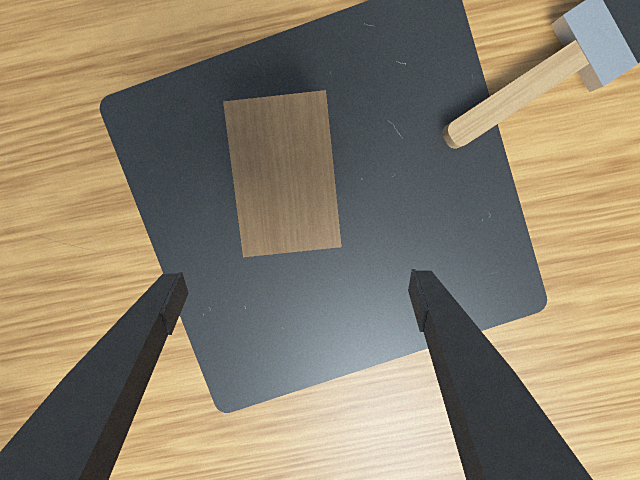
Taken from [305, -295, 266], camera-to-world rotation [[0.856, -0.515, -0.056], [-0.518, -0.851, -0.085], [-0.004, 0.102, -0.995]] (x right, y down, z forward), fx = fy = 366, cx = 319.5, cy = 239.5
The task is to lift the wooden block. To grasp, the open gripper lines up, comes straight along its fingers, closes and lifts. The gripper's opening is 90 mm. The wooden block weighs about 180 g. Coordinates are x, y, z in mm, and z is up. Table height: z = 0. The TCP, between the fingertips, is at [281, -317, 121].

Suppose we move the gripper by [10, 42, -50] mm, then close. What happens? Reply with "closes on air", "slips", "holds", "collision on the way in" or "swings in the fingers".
closes on air

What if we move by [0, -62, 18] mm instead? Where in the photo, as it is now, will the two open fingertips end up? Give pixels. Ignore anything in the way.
[260, 434] and [505, 432]

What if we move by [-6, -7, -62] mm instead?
[223, 274] and [380, 272]

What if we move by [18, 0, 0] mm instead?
[222, 259] and [448, 257]

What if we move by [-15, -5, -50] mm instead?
[201, 284] and [368, 282]
